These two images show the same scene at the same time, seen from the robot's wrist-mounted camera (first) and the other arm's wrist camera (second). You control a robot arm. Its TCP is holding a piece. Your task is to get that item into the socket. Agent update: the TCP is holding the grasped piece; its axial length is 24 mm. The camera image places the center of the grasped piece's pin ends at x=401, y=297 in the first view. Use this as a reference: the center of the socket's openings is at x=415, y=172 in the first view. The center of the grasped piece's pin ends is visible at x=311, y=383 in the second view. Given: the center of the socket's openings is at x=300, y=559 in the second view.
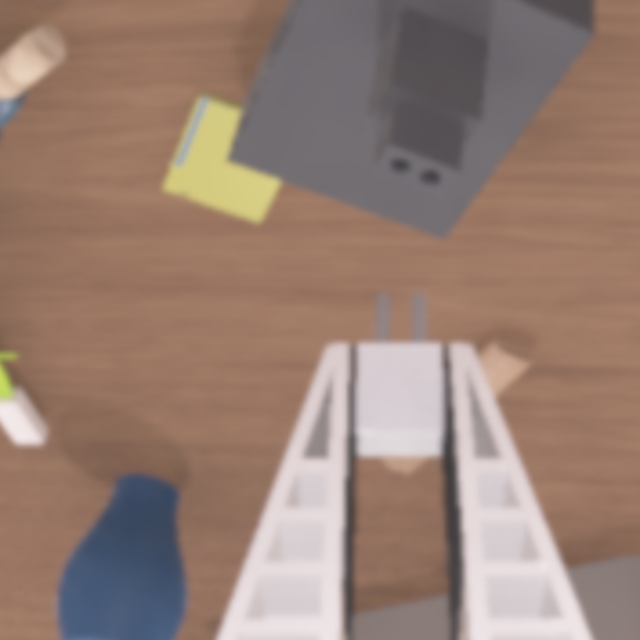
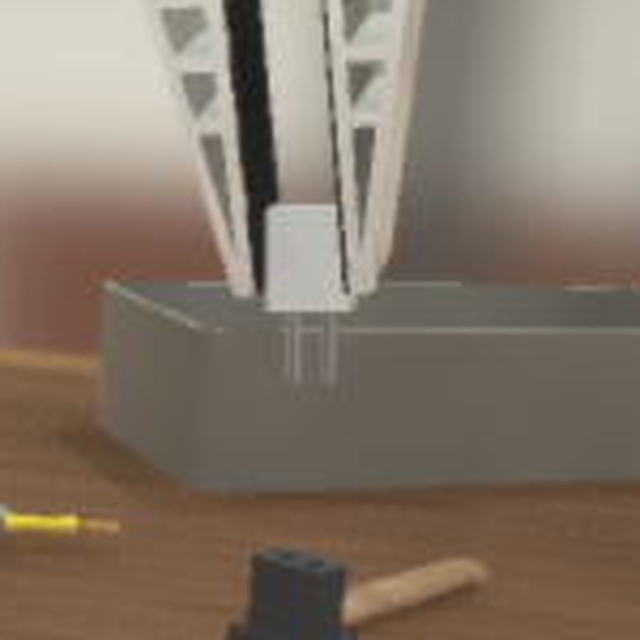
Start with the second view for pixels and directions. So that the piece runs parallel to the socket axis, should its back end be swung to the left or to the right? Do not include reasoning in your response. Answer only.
Right
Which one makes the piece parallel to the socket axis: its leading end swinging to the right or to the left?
Left
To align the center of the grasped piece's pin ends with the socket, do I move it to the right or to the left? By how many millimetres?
Right, 0.8 mm
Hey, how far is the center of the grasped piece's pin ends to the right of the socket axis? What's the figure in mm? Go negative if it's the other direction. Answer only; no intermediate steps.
-0.8
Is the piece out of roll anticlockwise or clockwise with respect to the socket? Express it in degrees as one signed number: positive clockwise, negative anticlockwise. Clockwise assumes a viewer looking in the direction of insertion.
-23
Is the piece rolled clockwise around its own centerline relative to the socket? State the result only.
No
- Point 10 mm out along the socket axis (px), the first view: x=409, y=218
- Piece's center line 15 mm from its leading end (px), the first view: x=399, y=385
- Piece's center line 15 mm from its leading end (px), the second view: x=311, y=275
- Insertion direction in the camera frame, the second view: [-0.06, 0.94, 0.33]
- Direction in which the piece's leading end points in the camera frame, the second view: [0.03, 0.96, 0.29]
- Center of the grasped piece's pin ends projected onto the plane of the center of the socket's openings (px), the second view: x=294, y=561
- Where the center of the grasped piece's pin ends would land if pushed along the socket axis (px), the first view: x=419, y=166
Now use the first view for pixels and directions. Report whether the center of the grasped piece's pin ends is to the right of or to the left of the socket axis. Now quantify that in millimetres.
Right, 0.4 mm
